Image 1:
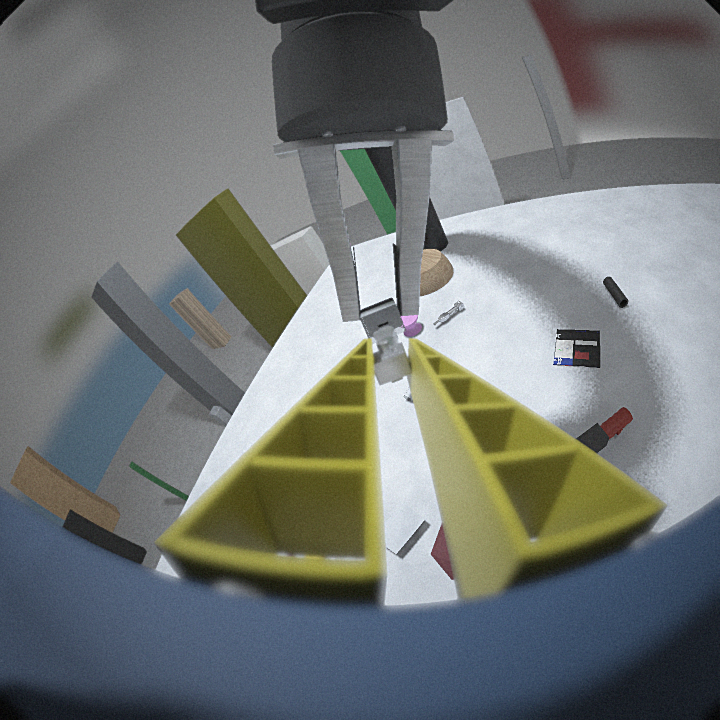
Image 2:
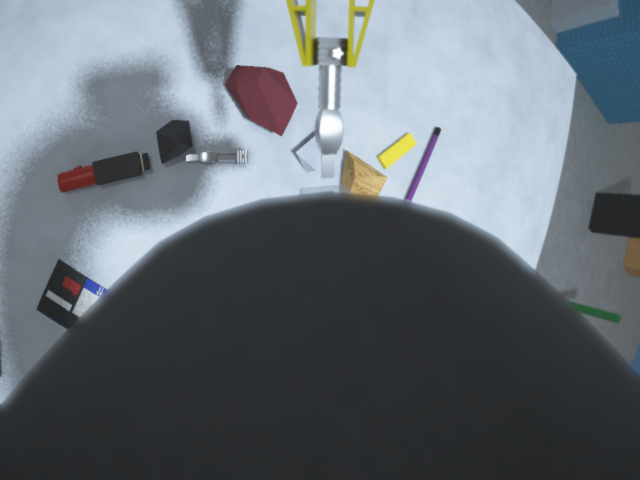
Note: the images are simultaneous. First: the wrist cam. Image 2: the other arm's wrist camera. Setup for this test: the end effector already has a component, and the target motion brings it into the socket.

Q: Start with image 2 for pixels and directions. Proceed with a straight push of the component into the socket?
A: Yes. It's lined up and straight, so push it straight in.
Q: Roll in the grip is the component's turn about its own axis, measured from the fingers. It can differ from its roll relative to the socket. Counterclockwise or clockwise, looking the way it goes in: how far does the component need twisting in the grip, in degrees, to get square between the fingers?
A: clockwise, 22 degrees
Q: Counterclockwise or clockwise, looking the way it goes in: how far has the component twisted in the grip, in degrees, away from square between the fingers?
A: counterclockwise, 22 degrees
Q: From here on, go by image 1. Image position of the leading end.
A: (383, 327)
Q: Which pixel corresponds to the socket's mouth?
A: (383, 324)
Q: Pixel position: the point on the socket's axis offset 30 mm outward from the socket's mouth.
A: (387, 342)
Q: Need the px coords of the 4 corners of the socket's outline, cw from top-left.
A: (377, 325), (388, 321), (388, 323), (378, 327)
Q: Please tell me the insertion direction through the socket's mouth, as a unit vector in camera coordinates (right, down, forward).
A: [0.01, -0.34, 0.94]
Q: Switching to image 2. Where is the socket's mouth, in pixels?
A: (327, 192)
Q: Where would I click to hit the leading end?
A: (327, 177)
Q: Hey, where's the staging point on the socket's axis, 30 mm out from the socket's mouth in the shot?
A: (328, 116)
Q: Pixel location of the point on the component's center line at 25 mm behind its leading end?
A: (329, 113)
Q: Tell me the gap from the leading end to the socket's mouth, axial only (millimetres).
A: 6.1
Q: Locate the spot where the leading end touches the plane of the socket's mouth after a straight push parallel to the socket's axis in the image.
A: (327, 192)
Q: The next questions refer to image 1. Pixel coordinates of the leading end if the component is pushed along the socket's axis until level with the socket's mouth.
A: (383, 324)
